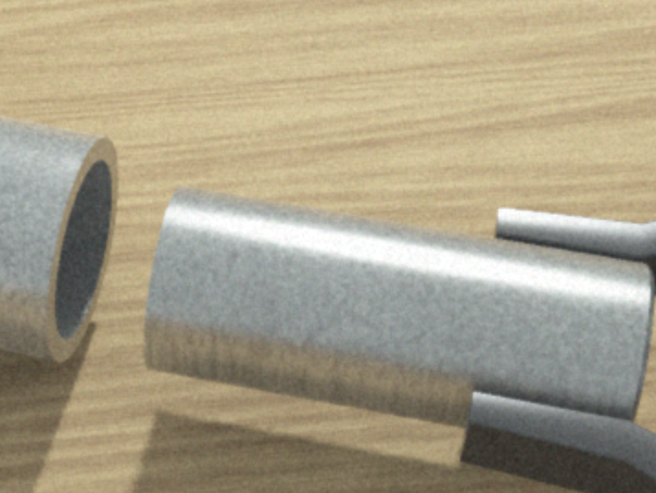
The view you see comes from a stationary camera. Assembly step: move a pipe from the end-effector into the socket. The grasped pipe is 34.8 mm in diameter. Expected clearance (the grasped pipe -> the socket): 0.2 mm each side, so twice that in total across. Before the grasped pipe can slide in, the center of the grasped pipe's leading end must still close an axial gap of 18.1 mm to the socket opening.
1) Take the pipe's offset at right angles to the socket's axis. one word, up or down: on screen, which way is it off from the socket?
down
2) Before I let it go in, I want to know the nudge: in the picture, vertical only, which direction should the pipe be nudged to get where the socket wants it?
Up
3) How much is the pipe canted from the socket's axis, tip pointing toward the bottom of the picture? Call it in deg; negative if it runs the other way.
2
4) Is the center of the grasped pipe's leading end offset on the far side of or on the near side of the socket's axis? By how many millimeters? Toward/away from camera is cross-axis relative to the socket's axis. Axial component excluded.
7 mm to the near side
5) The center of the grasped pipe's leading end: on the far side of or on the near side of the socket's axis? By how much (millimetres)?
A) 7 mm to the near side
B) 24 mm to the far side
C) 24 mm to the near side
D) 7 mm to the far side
A
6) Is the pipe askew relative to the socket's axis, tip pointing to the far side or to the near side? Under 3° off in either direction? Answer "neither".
neither
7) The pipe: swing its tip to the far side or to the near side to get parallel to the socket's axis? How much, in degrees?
1° to the far side
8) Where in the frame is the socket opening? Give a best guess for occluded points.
(84, 249)
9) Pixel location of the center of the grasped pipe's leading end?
(166, 277)
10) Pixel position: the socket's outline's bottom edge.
(65, 339)
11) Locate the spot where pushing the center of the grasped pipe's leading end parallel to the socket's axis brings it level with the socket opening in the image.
(73, 258)
